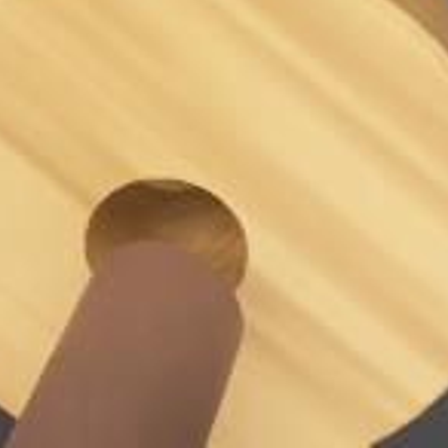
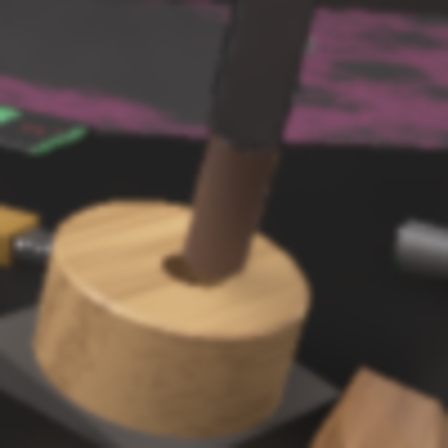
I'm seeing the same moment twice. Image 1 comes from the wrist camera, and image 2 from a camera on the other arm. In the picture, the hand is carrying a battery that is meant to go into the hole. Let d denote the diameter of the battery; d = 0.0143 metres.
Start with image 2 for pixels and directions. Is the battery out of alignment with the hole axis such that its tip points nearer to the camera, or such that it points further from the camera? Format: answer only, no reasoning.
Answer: further
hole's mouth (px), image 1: (165, 249)
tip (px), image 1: (165, 309)
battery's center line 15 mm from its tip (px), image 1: (121, 413)
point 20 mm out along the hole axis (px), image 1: (158, 391)
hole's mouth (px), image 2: (194, 270)
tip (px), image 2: (214, 257)
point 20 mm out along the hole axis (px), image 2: (214, 188)
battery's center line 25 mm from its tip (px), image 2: (239, 166)
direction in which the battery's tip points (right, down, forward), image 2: [-0.18, 0.81, 0.55]
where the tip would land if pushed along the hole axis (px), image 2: (209, 273)
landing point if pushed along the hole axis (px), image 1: (166, 283)
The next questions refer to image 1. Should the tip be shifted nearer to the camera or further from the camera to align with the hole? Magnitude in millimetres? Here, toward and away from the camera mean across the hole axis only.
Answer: nearer, 3.5 mm
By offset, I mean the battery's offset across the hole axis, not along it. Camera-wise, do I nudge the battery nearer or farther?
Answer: nearer
